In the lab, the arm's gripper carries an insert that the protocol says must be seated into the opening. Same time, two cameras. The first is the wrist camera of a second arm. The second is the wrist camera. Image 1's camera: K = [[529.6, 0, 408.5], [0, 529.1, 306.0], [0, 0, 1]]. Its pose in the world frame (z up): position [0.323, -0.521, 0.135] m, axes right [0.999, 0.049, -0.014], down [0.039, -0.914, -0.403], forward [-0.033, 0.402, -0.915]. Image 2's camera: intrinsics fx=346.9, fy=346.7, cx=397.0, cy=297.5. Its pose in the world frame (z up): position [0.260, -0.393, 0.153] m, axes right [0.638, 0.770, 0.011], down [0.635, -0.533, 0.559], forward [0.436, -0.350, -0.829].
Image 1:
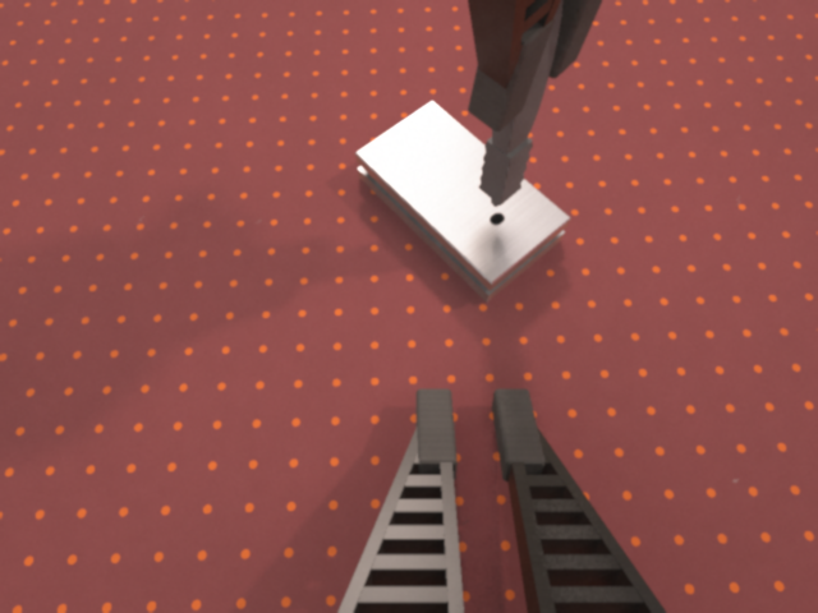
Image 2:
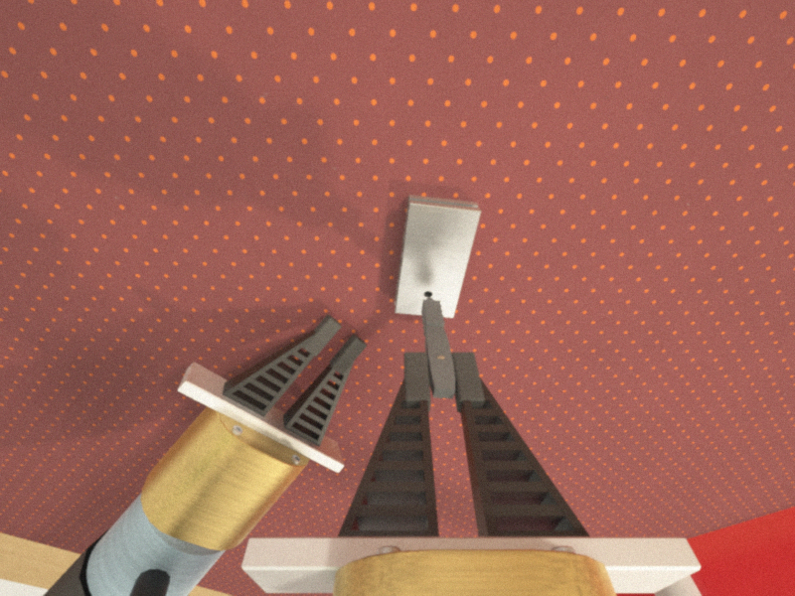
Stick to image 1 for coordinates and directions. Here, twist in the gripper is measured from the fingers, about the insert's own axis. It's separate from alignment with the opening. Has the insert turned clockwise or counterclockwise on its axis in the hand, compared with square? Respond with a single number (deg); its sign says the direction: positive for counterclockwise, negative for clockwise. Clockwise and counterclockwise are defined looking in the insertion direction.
-5
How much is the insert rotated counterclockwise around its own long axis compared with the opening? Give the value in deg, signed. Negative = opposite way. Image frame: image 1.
2
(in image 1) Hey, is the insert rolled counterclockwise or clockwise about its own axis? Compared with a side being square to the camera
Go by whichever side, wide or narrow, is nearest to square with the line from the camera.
clockwise
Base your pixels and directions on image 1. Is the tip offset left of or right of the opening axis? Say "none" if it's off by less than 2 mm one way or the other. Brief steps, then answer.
Tip at [496, 204], opening at [497, 218]
Gap along the axis ≈ 5.3 mm
Pushed straight in, it lands at [493, 215]
Its miss has a component of 4.2 px left
Scale that way ≈ 3.68 px/mm
Offset = 4.2 / 3.68 = 1.1 mm
Final answer: none
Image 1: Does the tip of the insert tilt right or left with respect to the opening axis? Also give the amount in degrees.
1 degree right
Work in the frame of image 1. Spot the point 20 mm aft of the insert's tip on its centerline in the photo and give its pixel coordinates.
[507, 154]
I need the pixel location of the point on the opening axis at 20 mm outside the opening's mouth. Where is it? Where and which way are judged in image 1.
[508, 172]
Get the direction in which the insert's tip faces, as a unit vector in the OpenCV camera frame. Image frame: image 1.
[0.03, 0.41, 0.91]
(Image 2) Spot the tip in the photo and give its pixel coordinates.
[429, 298]
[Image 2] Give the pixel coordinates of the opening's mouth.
[428, 294]
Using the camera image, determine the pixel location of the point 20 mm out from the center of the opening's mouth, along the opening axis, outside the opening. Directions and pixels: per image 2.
[431, 319]
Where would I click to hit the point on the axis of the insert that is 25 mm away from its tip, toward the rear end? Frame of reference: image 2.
[434, 331]
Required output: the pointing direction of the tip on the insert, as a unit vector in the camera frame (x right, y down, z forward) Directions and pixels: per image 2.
[-0.01, -0.55, 0.84]
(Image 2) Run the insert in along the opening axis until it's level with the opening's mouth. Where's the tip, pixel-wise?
[428, 292]
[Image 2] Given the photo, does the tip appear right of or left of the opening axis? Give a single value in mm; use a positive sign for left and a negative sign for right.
-0.3
